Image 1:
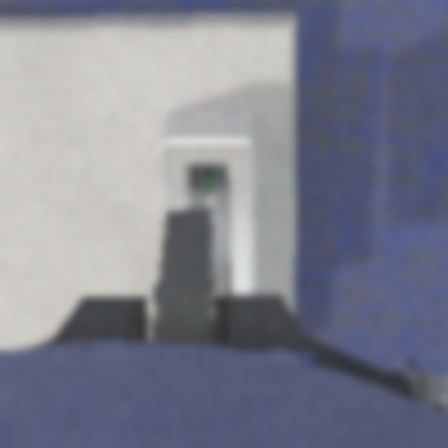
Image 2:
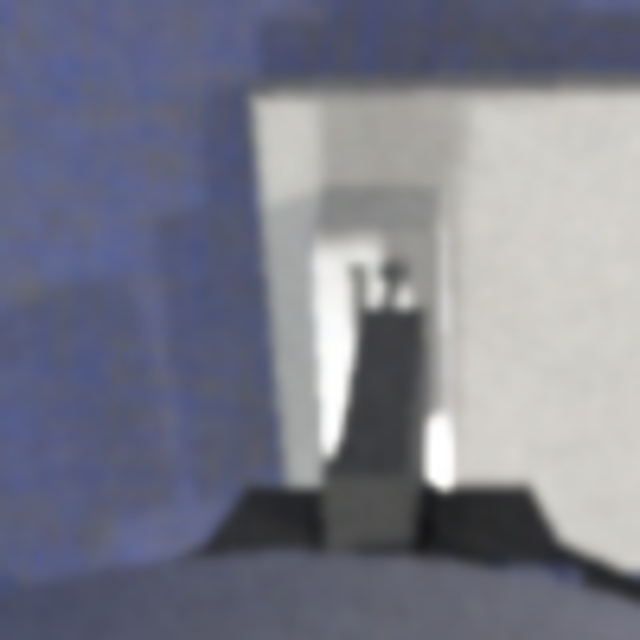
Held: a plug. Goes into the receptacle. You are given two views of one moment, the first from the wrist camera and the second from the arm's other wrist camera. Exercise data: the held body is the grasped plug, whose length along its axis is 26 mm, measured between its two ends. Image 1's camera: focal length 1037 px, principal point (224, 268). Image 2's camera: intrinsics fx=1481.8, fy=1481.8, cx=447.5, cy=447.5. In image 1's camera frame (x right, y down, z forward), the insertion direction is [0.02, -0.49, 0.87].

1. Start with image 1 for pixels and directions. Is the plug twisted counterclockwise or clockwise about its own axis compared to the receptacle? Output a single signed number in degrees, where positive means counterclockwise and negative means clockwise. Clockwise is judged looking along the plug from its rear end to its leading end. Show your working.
Across its leading end, its midline runs from (171, 306) to (213, 305)
Matched to the receptacle, that would run from (171, 306) to (213, 305)
So it's rolled about 0°
So: 0
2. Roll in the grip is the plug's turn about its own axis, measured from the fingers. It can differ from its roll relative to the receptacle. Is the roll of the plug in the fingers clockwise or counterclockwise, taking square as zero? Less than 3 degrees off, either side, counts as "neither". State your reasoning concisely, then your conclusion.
Across its leading end, its midline runs from (171, 306) to (213, 305)
Square in the fingers, that would run from (171, 306) to (213, 305)
So it's rolled about 0°
So: neither
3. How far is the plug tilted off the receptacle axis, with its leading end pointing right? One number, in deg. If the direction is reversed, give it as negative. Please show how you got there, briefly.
Leading end at (192, 306)
10 mm back along its center line: (190, 342)
If it were straight, that would be at (188, 348)
The difference has a component of 1.8 px right
At about 8.28 px/mm, that's 1.8 / 8.28 = 0.2 mm
Its rear end leans asin(0.2 / 10) = 1° that way, so its leading end points left
So: -1
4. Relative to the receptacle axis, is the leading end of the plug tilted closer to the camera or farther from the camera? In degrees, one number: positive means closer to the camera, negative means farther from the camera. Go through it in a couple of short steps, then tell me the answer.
If it were straight, the plug would be seen about 31° from end-on
It's seen about 26° from end-on
Its rear end leans 31 - 26 = 5° closer to the camera, so its leading end points farther from the camera
So: -5
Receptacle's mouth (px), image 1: (210, 254)
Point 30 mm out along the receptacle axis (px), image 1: (203, 379)
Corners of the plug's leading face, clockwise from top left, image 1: (165, 209), (210, 207), (216, 395), (175, 396)
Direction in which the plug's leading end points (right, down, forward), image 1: [-0.01, -0.41, 0.91]
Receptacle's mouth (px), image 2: (384, 394)
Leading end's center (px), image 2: (400, 439)
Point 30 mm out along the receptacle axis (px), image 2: (363, 568)
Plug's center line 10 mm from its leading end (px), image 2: (392, 506)
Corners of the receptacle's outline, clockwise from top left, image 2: (346, 261), (409, 260), (420, 515), (362, 515)
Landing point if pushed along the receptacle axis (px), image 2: (406, 381)
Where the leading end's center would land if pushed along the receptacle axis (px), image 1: (195, 263)
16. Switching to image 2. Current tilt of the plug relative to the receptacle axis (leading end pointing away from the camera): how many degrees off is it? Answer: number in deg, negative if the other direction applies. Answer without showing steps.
-5
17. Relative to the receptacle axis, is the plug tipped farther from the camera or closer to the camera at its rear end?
Farther
